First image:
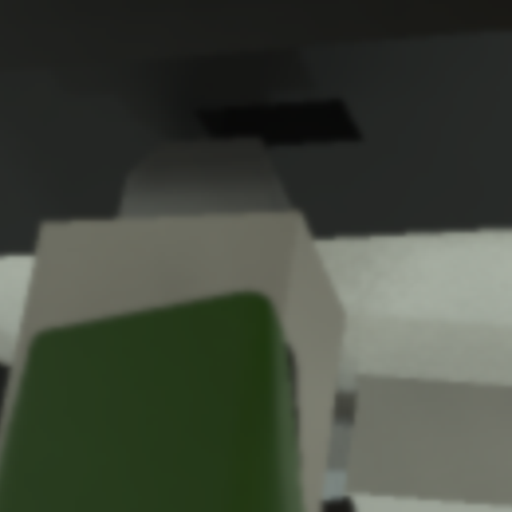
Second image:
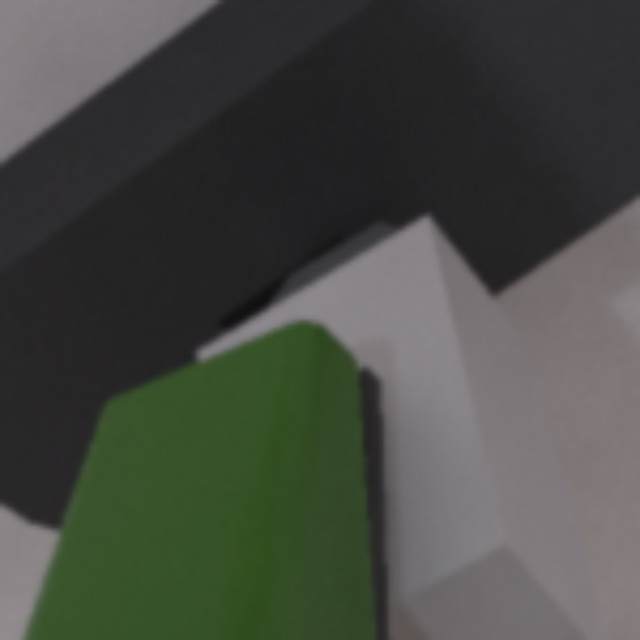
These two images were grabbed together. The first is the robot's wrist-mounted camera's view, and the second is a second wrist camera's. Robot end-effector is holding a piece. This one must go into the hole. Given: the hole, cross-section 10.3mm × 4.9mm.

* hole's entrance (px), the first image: (278, 125)
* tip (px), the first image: (216, 154)
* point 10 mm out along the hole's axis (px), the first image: (256, 257)
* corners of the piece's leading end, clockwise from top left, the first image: (159, 142), (259, 137), (272, 165), (173, 170)
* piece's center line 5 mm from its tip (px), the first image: (205, 216)
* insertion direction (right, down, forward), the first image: [0.12, -0.87, 0.47]
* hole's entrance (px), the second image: (300, 302)
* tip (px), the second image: (348, 264)
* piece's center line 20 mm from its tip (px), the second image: (384, 457)
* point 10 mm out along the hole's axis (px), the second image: (314, 388)
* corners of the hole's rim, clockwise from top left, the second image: (215, 322), (339, 235), (384, 283), (262, 368)
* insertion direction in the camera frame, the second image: [-0.16, -0.55, 0.82]
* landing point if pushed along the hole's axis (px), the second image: (346, 254)
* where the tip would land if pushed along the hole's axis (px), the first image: (218, 137)
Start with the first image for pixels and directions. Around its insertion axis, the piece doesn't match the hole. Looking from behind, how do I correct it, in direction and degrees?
Counter-clockwise by 4°
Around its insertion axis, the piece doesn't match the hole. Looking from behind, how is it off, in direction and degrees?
Clockwise by 4°
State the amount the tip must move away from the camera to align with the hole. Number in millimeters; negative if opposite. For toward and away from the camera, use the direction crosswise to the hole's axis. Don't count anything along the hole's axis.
-2.9
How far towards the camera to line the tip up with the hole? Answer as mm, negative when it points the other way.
+2.9
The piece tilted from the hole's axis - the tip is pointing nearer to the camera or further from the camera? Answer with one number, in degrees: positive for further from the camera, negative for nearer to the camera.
+3
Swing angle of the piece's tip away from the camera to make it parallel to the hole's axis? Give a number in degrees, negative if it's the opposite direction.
-3
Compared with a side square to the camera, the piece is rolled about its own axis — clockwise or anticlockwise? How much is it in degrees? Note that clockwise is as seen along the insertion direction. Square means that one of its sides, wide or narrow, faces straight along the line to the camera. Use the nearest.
22° anticlockwise
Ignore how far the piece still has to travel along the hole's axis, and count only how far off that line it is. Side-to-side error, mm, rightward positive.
-3.7 mm
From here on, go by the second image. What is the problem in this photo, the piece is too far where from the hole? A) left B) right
B
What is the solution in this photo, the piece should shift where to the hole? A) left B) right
A
